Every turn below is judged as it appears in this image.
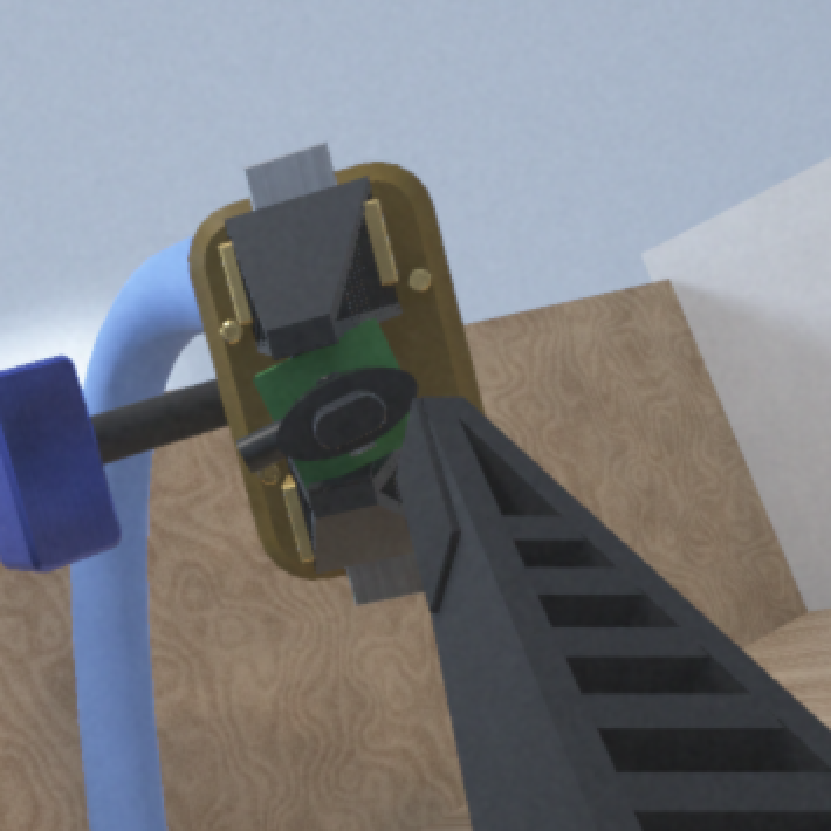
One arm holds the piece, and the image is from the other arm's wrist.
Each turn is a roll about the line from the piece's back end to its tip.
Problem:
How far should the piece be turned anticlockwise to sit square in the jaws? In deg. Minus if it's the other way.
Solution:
-11.7
